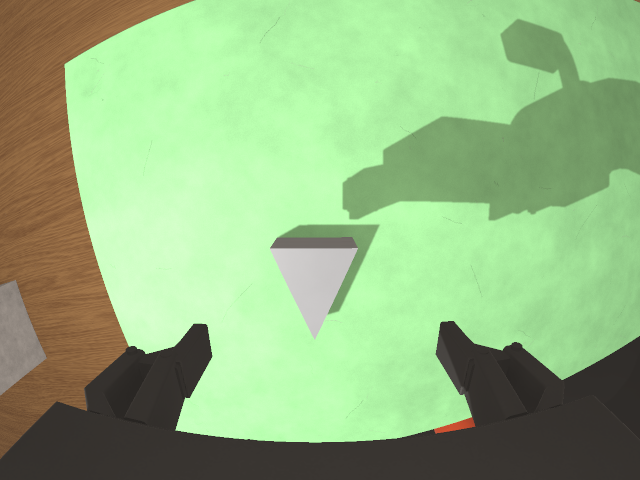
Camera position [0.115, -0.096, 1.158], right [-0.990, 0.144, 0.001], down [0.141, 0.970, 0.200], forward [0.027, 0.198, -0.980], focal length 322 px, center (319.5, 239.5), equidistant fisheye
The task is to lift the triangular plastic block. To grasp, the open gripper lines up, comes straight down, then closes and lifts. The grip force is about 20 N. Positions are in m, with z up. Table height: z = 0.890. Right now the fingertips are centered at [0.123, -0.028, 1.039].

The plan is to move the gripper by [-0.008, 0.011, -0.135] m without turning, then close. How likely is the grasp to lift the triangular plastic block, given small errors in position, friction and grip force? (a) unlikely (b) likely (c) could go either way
b
